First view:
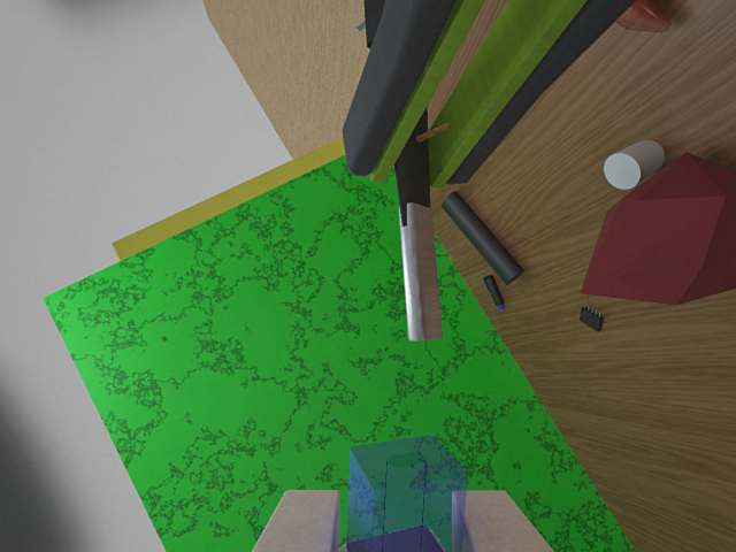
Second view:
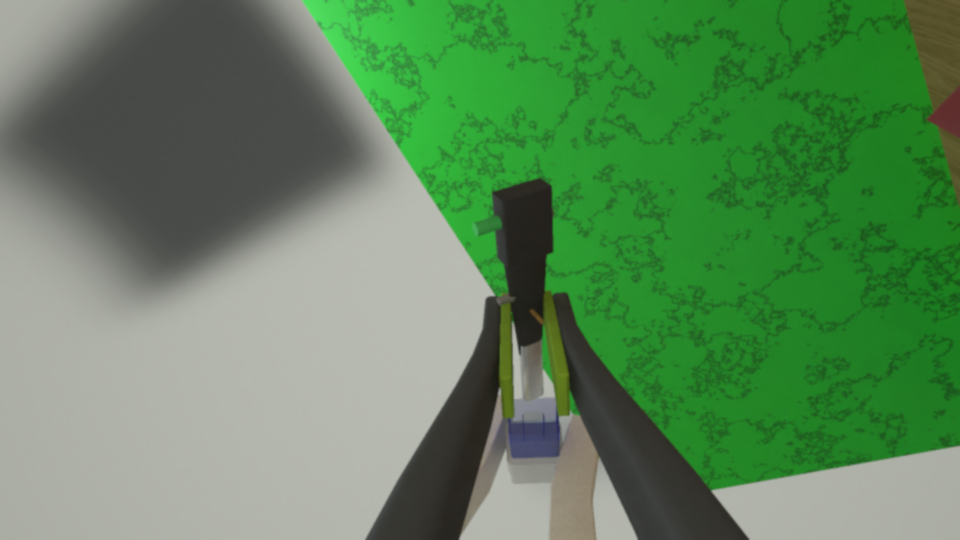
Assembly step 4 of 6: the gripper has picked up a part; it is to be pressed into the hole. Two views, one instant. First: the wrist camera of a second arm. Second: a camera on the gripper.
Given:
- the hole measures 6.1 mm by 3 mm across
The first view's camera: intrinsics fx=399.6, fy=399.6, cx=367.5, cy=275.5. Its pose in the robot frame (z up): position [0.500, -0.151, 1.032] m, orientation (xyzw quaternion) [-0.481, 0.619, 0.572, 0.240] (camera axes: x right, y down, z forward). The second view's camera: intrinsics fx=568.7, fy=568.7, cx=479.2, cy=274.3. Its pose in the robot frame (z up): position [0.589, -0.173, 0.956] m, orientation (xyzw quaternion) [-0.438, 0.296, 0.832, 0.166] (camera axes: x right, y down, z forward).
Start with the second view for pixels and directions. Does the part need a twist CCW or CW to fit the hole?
It needs a 27° twist CW.
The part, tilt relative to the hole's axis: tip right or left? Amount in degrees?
1° right
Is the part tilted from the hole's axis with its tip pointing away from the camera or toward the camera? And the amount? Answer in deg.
16° toward
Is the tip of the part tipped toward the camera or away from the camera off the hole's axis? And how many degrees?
16° toward
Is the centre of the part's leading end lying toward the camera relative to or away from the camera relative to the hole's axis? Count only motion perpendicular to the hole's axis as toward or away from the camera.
Toward
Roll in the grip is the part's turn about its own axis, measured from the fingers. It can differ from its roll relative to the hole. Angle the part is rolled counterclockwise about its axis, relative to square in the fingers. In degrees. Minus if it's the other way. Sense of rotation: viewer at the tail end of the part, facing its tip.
27
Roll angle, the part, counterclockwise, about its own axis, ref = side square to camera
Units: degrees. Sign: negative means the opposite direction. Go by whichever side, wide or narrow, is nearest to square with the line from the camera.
28
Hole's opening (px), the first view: [406, 459]
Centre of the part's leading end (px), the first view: [426, 340]
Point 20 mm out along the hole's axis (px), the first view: [414, 323]
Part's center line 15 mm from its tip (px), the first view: [417, 229]
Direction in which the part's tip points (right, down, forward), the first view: [0.06, 0.99, -0.15]
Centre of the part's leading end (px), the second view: [533, 395]
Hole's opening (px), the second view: [533, 416]
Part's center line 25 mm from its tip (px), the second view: [528, 316]
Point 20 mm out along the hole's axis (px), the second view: [532, 380]
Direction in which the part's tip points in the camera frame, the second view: [0.09, 0.83, 0.56]
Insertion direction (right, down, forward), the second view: [0.09, 0.64, 0.77]
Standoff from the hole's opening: 18.6 mm
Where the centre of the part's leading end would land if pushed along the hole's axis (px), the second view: [534, 427]
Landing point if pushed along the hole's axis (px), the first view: [417, 473]
